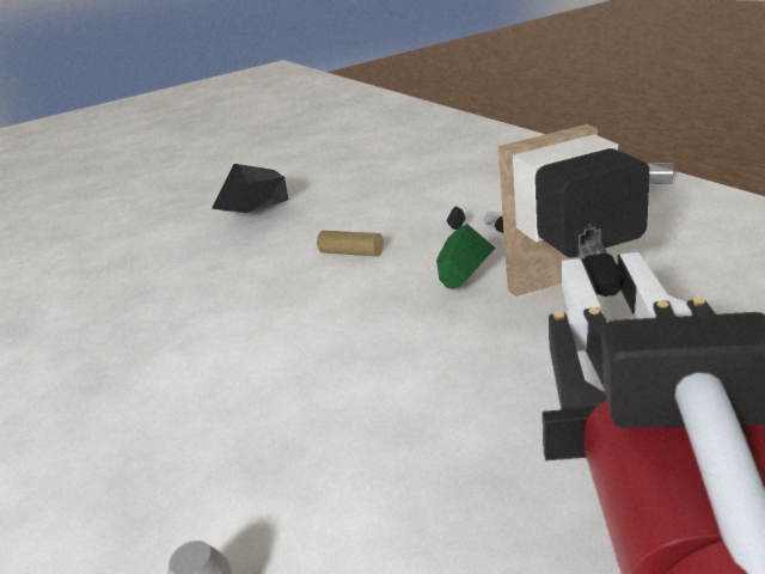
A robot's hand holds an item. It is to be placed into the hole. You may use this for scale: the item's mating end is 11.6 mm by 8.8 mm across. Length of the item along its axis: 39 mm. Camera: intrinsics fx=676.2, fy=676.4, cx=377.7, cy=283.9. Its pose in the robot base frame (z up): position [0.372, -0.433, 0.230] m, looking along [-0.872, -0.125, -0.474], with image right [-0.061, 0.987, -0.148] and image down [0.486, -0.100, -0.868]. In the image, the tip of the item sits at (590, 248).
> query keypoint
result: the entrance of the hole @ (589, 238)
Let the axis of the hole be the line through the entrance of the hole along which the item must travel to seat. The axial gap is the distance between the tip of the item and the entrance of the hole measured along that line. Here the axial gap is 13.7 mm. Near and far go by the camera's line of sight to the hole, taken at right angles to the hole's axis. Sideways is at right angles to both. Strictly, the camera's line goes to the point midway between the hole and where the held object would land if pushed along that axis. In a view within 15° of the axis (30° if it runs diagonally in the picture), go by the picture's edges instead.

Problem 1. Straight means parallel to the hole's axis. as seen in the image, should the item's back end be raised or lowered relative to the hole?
it should be raised.
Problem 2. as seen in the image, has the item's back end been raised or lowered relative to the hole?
it's been lowered.
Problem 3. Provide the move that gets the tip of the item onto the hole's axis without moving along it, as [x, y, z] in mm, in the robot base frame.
[-2.9, 7.6, -2.1]
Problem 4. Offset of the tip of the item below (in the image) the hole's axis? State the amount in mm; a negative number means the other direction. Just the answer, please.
4.0
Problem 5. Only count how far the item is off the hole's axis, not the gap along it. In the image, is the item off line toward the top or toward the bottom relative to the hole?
Toward the bottom
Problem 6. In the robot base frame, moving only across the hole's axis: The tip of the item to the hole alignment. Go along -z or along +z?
-z
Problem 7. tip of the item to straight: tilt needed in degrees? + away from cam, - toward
-12°
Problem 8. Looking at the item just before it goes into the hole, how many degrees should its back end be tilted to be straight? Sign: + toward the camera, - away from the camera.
-12°
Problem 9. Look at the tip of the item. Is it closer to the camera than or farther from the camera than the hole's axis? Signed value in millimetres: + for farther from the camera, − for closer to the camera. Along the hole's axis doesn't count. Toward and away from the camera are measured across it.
-7.4
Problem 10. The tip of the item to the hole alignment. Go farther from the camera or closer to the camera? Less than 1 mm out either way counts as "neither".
Farther
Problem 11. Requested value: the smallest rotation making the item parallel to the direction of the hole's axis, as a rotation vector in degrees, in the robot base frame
[1, -4, 20]
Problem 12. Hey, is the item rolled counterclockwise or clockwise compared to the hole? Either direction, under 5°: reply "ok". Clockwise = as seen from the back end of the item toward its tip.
ok
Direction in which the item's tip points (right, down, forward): [0.03, -0.54, 0.84]
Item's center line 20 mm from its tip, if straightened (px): (612, 263)
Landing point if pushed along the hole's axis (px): (576, 239)
